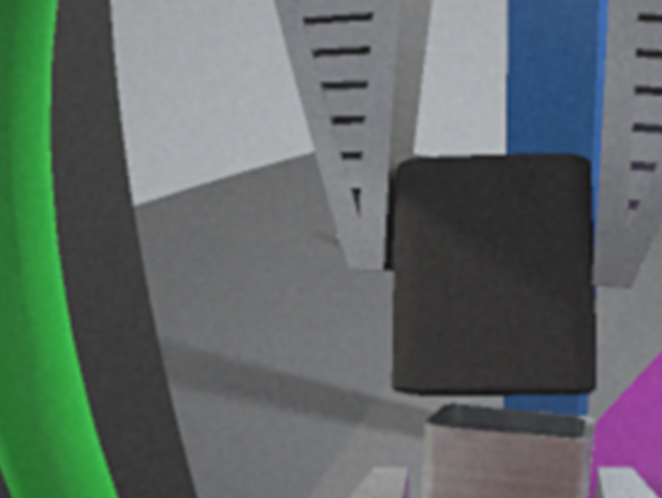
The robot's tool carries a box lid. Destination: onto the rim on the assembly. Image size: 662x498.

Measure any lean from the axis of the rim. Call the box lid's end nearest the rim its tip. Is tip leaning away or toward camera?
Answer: toward
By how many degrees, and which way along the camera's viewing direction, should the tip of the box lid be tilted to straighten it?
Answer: 15° away from the camera
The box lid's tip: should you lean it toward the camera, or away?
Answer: away
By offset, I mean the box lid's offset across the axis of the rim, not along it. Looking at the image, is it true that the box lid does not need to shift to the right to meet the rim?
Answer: No
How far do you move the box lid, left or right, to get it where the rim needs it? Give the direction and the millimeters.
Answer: 2 mm right
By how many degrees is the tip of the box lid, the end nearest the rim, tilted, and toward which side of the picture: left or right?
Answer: 4° to the right
